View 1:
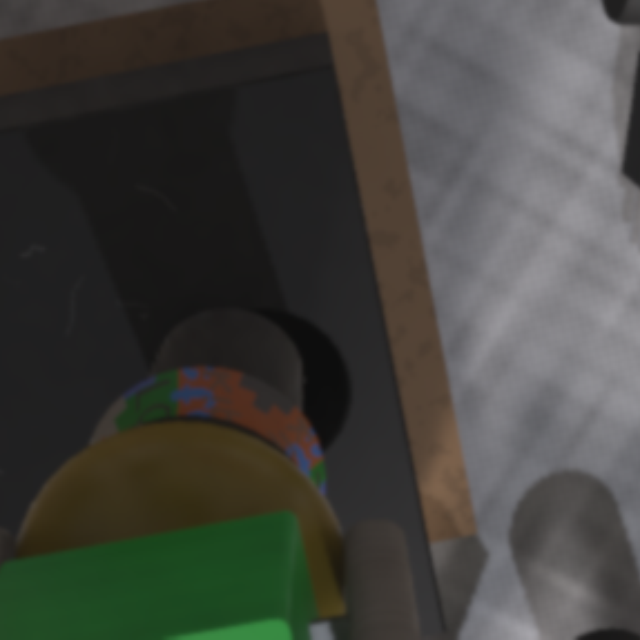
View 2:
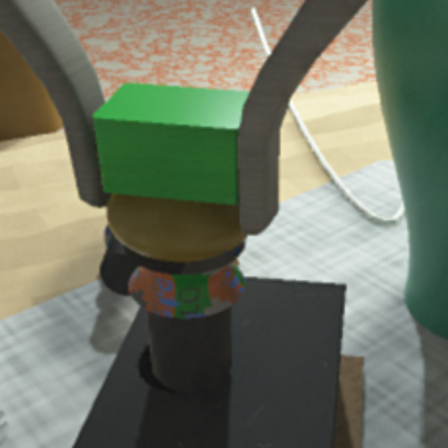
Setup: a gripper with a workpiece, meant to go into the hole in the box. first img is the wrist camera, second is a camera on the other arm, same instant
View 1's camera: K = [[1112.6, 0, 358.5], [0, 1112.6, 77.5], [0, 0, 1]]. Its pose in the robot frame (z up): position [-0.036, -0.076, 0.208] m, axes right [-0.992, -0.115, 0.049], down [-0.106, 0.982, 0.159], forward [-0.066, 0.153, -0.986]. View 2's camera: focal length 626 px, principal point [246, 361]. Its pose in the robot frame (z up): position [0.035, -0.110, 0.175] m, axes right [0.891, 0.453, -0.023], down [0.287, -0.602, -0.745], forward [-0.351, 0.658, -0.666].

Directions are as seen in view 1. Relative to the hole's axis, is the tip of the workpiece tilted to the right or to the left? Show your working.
Tip at [228, 377]
30 mm back along its center line: [200, 501]
If it were straight, that would be at [209, 497]
The difference has a component of 9.1 px to the left
At about 9.45 px/mm, that's 9.1 / 9.45 = 1.0 mm
Its back end leans asin(1.0 / 30) = 2° that way, so its tip points to the right
Answer: Right

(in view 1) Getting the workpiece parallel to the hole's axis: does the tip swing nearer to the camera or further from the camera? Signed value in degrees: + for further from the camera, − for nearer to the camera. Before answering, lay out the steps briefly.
Tip at [228, 377]
30 mm back along its center line: [200, 501]
If it were straight, that would be at [209, 497]
The difference has a component of 5.2 px further from the camera
At about 8.74 px/mm, that's 5.2 / 8.74 = 0.6 mm
Its back end leans asin(0.6 / 30) = 1° that way, so its tip points nearer to the camera
Answer: 1

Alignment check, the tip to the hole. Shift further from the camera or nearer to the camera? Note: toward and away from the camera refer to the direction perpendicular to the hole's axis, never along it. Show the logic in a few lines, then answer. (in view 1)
View 1: tip at [228, 377], hole at [264, 392]
View 2: tip at [192, 366], hole at [181, 360]
Let g be the gap along the axis, d the offset away from view 1's camera, and s the offset to the right in view 1
s ≈ -5.0 mm
In view 1 it looks -1.6 mm out along the axis: 0.42 g + 0.91 d + 0.03 s = -1.6
In view 2 it looks -1.9 mm out along the axis: 0.75 g + 0.53 d + 0.39 s = -1.9
Solving: g = 1.8 mm, d = -2.4 mm
Answer: Further
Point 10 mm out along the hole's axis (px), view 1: [261, 427]
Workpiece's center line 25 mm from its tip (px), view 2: [187, 285]
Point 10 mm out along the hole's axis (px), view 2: [177, 330]
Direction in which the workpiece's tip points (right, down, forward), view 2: [-0.01, 0.75, 0.66]
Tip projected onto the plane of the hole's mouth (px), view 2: [192, 371]
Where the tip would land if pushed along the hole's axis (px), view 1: [229, 371]

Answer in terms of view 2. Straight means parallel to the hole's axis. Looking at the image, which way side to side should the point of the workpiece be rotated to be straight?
Right

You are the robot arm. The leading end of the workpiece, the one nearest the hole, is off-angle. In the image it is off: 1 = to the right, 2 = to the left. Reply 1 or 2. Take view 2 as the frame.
2
